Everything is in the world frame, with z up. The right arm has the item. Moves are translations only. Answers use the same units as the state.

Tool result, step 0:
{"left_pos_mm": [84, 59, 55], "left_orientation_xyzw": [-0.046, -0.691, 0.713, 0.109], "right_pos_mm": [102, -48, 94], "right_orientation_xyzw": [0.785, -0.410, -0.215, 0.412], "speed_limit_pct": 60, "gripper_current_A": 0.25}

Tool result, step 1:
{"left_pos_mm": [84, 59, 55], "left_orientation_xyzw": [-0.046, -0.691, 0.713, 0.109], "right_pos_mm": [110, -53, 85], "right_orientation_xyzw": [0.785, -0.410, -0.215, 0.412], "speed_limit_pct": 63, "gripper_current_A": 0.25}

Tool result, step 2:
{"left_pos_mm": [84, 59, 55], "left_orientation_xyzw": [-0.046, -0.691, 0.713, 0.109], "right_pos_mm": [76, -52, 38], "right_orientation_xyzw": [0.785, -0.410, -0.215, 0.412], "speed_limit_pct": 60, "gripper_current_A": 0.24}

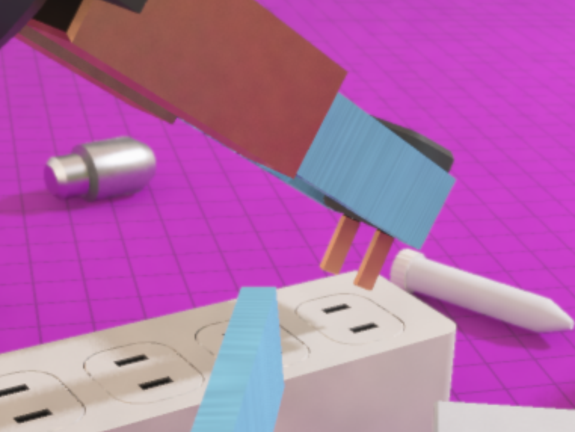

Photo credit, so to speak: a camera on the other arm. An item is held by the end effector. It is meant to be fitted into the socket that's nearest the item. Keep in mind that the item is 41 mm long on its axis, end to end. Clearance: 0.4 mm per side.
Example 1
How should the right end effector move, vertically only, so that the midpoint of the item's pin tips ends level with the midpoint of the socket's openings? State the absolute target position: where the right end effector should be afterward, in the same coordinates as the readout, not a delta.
[76, -52, 28]
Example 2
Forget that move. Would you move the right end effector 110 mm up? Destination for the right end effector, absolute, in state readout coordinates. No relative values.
[76, -52, 148]
